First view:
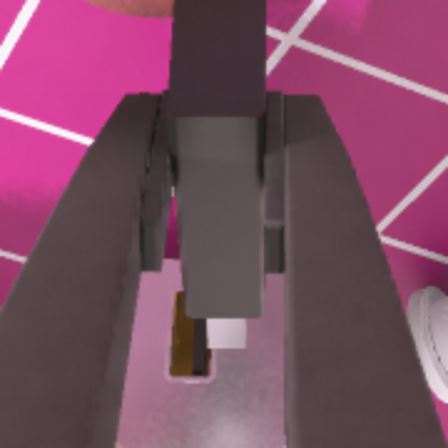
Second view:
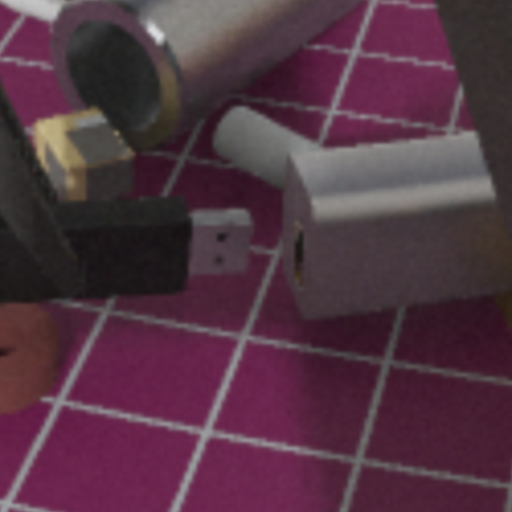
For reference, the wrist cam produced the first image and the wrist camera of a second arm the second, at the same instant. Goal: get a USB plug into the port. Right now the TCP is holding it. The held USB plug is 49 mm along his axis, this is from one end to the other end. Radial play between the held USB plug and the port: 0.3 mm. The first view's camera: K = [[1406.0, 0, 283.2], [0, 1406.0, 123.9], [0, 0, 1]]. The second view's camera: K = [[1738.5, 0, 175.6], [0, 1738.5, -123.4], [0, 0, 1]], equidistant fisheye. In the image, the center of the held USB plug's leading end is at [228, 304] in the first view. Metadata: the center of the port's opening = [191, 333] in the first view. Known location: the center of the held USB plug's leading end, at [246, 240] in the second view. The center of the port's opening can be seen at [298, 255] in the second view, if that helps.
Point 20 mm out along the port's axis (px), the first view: [187, 239]
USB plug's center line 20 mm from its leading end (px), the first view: [224, 212]
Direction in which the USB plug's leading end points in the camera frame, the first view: [-0.01, 0.60, 0.80]
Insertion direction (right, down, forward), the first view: [-0.02, 0.65, 0.76]
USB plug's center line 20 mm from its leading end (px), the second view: [143, 247]
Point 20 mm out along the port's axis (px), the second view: [195, 268]
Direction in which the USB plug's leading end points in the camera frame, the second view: [0.98, -0.02, 0.22]
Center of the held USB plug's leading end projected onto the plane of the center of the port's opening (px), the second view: [293, 234]
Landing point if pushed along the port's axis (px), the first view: [228, 345]

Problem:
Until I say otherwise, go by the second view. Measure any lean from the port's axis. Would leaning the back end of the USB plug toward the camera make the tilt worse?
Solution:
Yes

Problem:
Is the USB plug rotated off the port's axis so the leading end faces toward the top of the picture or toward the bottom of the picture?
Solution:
Down

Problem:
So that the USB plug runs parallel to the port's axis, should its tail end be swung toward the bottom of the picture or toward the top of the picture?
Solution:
Down

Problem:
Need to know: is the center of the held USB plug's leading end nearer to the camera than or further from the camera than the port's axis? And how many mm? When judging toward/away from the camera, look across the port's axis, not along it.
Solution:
Further, 3 mm

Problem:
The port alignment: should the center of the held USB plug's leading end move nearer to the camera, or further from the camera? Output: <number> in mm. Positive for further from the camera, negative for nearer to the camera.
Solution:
-3

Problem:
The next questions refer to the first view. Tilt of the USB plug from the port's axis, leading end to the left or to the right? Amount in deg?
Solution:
Right, 1°

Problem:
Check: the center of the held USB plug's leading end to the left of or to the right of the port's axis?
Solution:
Right

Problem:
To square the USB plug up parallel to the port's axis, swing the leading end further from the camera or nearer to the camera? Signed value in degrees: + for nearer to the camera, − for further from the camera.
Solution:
4
